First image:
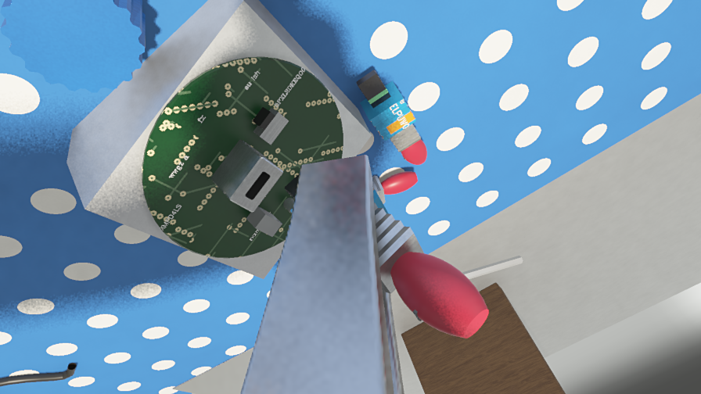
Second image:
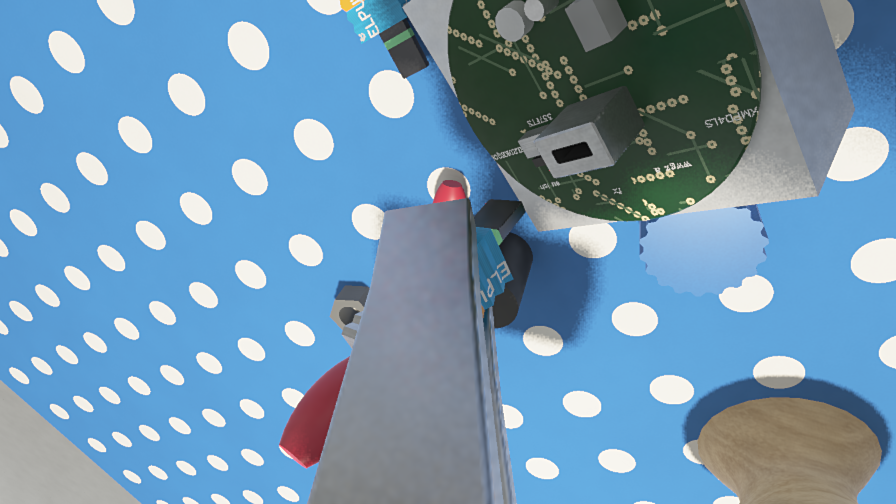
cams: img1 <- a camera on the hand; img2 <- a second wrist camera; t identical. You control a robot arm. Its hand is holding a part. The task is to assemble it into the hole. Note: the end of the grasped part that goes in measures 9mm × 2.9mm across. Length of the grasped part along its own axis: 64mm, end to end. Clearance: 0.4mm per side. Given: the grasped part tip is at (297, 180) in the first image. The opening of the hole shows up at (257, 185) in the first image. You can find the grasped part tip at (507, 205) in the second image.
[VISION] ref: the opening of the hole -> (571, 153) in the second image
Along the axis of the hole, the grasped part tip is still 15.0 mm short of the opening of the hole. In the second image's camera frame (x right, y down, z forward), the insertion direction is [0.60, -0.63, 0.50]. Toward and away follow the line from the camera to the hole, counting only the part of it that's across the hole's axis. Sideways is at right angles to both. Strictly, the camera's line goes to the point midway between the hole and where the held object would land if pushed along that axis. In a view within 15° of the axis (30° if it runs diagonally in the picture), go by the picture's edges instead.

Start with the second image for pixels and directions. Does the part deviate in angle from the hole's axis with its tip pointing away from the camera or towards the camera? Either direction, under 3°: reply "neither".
neither
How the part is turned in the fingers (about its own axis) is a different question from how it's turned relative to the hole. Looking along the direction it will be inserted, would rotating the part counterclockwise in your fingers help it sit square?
No
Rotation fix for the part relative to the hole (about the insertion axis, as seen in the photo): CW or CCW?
CCW
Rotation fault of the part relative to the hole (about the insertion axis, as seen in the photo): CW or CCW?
CW
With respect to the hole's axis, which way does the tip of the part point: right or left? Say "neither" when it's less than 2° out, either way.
neither
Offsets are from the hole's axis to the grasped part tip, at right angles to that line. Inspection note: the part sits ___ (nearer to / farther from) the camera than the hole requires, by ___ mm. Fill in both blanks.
Farther from, 8.8 mm
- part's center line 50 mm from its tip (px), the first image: (420, 279)
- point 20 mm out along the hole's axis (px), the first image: (290, 215)
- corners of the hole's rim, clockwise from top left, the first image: (263, 170), (271, 176), (252, 200), (244, 195)
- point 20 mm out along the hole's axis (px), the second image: (522, 208)
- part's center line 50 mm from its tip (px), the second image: (353, 385)
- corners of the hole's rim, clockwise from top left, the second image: (550, 150), (586, 140), (593, 155), (557, 164)
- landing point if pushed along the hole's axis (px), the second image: (542, 166)
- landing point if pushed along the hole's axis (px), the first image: (272, 160)
